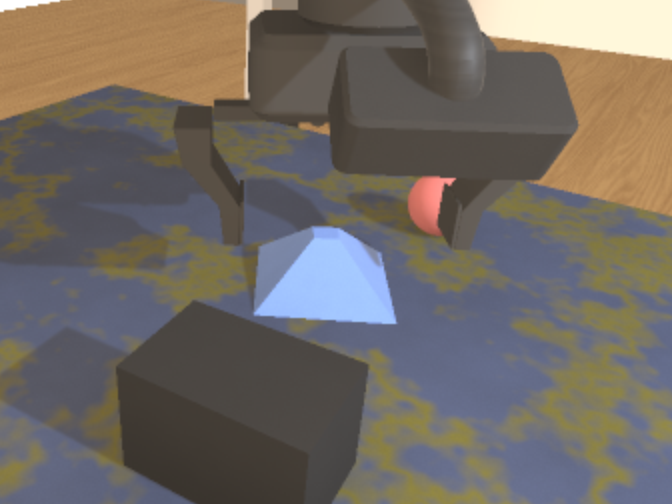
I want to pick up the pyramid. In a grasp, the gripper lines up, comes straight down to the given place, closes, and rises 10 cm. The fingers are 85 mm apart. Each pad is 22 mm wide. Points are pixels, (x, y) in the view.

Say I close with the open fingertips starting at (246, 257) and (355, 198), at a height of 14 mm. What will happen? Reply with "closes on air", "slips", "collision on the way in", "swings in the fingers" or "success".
slips
